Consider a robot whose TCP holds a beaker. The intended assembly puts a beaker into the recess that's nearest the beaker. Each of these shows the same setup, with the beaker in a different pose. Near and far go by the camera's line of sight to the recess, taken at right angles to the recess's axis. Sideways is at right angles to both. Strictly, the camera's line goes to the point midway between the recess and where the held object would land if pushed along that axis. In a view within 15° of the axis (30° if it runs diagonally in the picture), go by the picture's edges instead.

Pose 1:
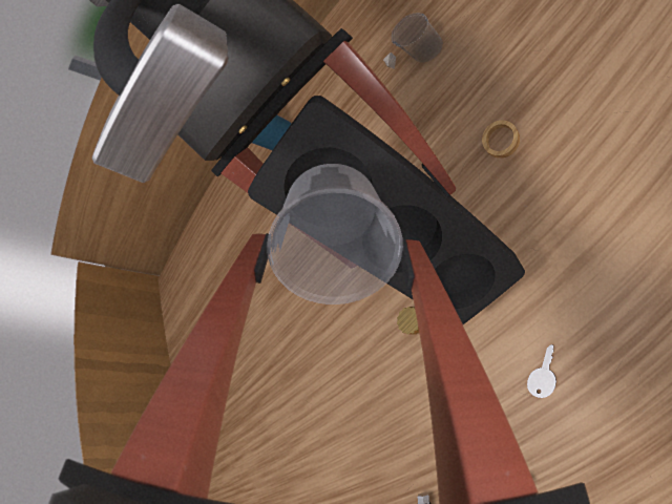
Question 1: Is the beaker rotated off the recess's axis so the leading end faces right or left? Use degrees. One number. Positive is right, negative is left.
-3.4

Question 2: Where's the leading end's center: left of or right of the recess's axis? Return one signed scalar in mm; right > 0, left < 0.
2.6

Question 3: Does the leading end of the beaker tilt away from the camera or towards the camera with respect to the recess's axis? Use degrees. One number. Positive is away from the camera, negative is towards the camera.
4.1
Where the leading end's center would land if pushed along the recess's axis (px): (333, 185)

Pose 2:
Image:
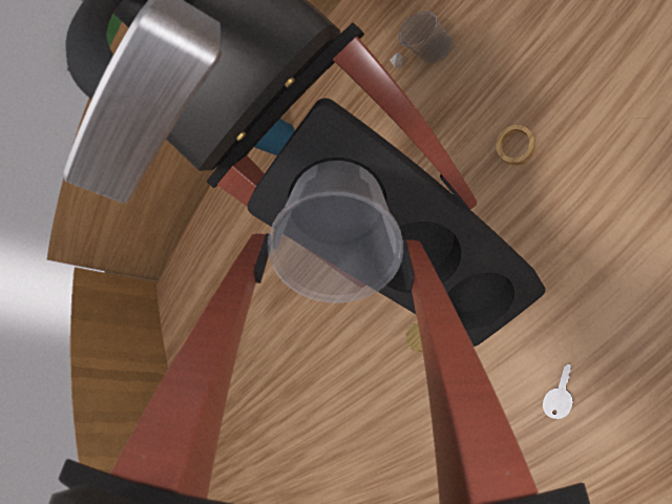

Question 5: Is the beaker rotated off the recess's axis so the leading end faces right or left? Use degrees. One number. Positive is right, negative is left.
0.0

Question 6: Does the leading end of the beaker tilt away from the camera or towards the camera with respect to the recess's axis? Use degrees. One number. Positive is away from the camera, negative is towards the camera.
0.2
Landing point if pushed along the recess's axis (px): (337, 202)

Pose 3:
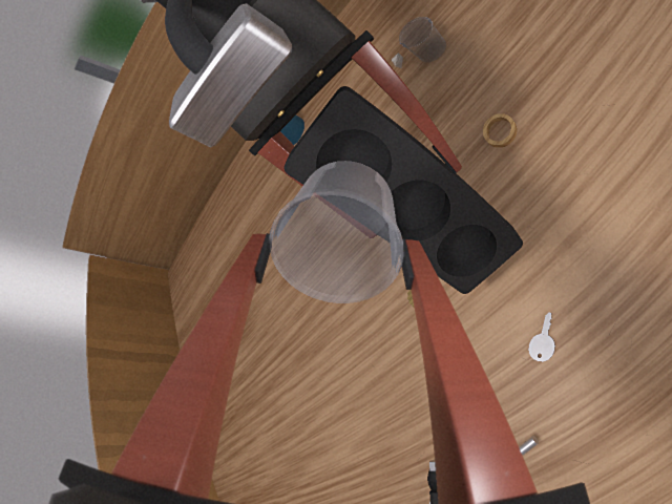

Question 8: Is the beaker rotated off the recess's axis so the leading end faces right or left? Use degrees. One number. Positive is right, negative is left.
6.7

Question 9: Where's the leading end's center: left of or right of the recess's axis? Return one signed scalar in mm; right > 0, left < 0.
-4.5
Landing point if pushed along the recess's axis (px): (346, 158)

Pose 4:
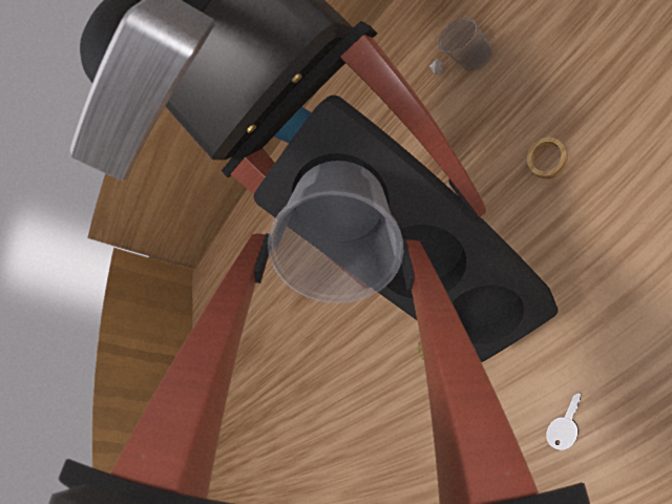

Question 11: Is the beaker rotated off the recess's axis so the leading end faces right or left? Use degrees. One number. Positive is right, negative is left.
-7.6

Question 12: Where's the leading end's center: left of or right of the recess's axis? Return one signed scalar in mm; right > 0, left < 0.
0.4
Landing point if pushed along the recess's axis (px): (340, 201)

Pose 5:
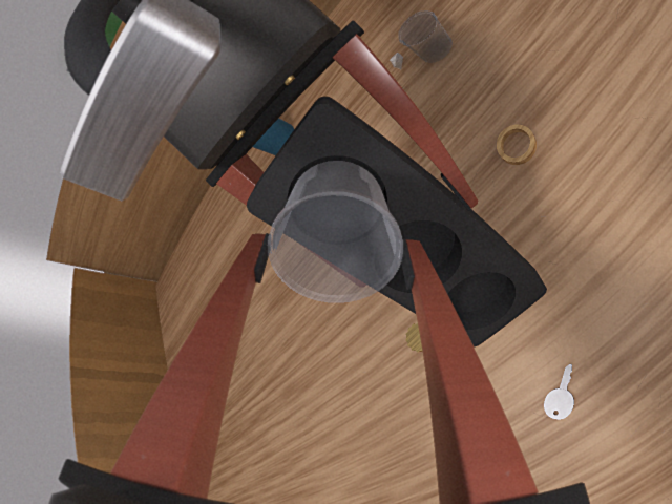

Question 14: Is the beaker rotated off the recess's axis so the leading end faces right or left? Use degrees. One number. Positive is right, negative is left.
0.0

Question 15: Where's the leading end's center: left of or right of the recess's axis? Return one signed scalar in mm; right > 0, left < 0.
0.0

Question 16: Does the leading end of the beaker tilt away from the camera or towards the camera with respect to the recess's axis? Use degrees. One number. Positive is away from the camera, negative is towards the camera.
0.0
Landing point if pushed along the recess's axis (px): (337, 202)

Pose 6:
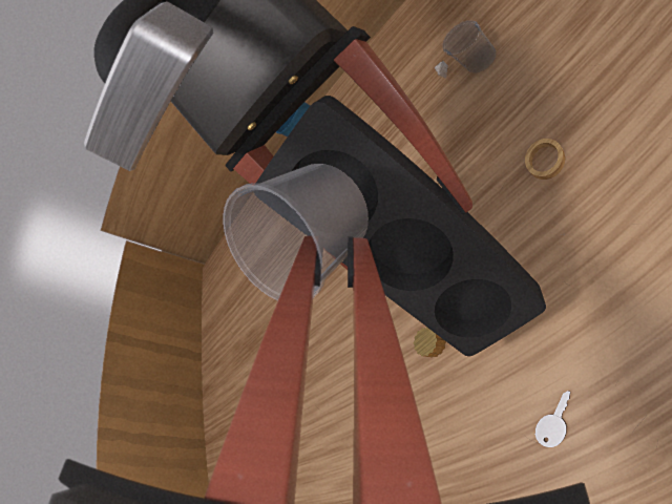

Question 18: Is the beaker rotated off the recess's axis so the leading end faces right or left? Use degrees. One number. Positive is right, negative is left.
18.3

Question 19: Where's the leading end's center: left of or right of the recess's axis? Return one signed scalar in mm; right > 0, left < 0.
1.2
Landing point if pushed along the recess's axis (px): (336, 191)

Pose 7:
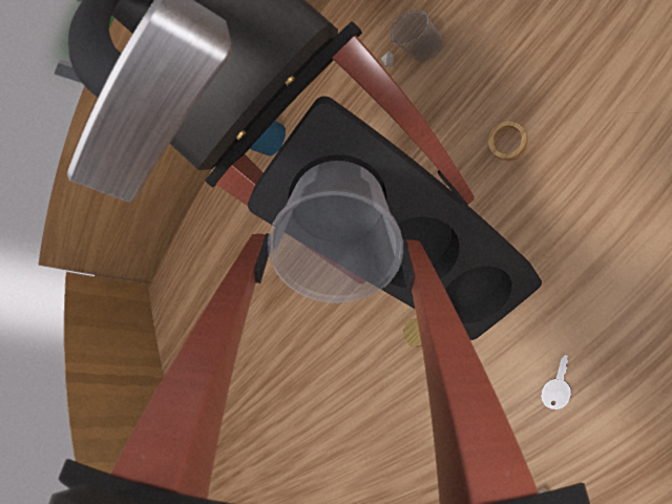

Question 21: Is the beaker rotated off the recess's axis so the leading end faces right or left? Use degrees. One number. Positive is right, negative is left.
2.7

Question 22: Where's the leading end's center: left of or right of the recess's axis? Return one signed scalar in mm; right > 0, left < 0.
0.2

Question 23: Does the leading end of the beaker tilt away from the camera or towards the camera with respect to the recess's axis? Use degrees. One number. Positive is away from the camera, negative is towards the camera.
0.6
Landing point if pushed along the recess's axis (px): (338, 200)

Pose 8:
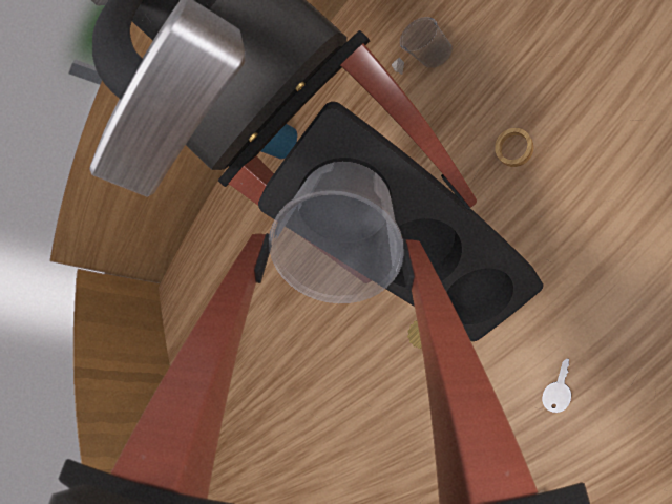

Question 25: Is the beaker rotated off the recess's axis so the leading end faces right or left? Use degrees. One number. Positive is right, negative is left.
5.5

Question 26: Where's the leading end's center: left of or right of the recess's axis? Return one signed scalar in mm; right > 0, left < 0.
0.4

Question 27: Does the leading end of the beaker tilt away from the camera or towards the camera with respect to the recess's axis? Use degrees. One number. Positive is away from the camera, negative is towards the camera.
0.3
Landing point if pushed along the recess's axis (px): (345, 195)
